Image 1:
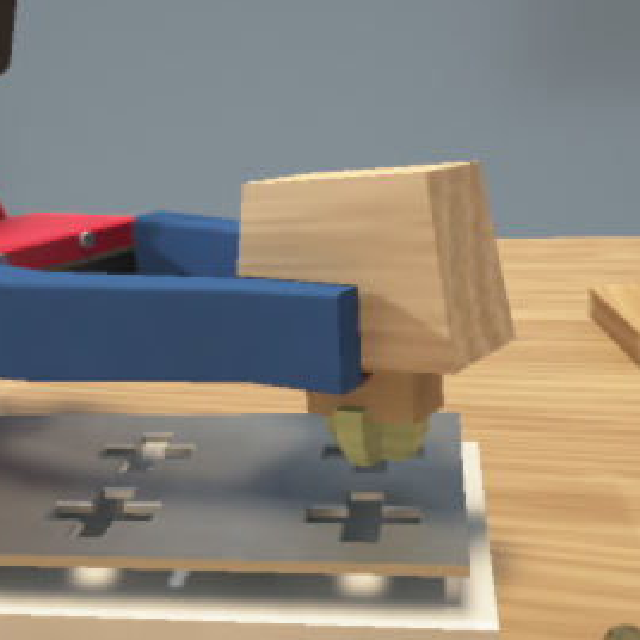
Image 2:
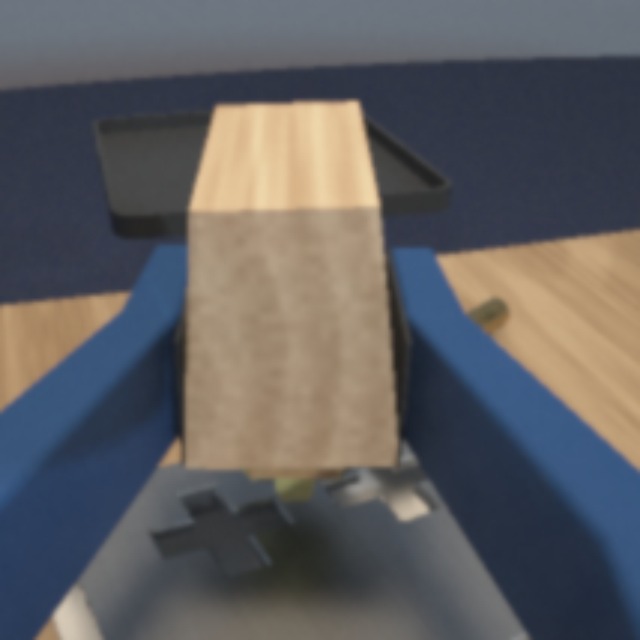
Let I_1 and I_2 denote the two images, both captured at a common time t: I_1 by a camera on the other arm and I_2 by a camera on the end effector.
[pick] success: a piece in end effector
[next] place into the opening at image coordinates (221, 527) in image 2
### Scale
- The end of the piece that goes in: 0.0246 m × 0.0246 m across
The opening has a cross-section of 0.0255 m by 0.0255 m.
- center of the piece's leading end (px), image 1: (378, 454)
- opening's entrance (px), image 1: (373, 451)
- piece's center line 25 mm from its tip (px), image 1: (371, 353)
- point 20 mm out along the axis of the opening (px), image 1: (370, 379)
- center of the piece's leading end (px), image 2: (296, 472)
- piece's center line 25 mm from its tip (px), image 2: (293, 366)
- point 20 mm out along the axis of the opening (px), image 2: (218, 442)
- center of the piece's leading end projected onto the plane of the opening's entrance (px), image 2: (295, 497)
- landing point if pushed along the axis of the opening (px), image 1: (378, 478)
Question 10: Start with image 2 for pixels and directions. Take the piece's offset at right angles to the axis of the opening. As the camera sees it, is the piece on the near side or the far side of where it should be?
the far side
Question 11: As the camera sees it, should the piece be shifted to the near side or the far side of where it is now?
the near side
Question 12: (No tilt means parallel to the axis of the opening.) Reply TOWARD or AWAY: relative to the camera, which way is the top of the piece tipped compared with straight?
TOWARD
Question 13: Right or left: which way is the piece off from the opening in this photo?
It's off to the right.
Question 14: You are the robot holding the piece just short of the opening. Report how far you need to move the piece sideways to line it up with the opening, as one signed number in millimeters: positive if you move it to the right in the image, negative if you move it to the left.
-14.4 mm
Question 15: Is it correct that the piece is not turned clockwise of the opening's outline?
No
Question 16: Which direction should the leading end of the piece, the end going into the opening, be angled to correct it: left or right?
left
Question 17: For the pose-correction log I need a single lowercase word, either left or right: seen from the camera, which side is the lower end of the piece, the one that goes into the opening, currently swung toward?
right
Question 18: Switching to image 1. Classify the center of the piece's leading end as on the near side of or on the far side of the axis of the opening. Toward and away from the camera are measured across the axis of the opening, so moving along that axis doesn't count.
near side
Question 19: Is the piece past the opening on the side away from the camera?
No
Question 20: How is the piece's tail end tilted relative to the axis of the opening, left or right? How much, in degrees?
2° left
